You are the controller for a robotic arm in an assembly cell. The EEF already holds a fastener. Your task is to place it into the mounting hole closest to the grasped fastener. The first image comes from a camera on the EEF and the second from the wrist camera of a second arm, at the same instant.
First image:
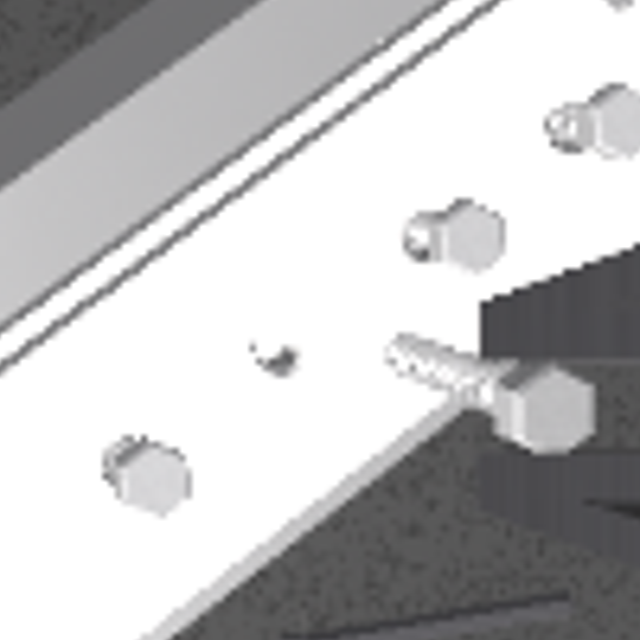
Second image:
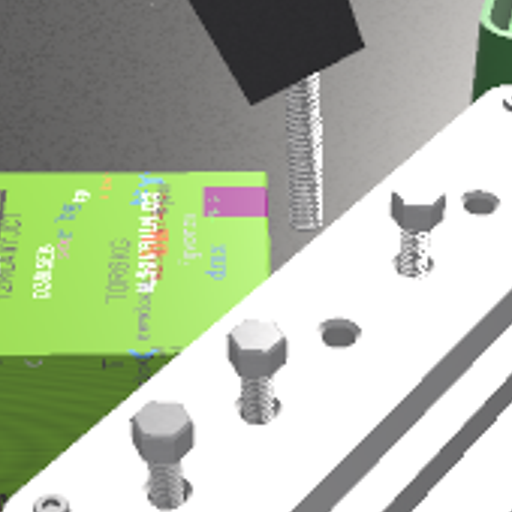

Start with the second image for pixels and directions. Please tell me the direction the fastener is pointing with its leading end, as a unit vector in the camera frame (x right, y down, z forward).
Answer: [0.02, 0.68, 0.73]
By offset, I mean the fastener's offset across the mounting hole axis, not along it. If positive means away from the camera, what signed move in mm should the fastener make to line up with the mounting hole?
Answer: +3.0 mm
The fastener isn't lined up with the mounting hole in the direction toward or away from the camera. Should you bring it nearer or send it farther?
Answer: Farther
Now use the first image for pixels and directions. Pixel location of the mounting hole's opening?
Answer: [281, 345]
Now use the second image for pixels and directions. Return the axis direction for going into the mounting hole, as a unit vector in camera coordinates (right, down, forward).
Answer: [-0.02, 0.66, 0.75]
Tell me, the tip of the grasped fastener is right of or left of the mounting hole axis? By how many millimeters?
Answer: left, 4.6 mm
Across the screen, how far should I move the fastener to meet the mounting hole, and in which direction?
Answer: 4.6 mm to the right
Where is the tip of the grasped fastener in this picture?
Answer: [305, 223]
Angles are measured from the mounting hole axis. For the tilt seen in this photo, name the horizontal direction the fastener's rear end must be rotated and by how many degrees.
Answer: Right, 2°
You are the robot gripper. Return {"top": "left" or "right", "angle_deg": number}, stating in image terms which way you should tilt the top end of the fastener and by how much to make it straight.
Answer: {"top": "right", "angle_deg": 2}
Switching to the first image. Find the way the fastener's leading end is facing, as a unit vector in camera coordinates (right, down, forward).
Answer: [-0.30, -0.17, 0.94]
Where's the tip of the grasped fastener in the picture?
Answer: [404, 353]
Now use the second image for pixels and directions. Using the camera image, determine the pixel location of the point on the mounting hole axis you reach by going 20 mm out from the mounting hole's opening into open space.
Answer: [344, 203]
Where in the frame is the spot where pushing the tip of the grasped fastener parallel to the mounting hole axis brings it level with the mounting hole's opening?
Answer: [303, 346]
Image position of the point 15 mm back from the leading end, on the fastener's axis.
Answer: [302, 110]
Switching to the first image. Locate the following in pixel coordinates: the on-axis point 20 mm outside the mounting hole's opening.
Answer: [347, 369]
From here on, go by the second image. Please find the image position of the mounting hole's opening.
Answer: [338, 333]
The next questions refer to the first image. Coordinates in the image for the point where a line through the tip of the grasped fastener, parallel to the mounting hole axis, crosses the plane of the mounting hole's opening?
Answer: [336, 332]
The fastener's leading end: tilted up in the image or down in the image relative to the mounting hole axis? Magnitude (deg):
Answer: up, 1°
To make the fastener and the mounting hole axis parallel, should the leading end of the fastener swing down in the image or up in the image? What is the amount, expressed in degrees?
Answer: down, 1°
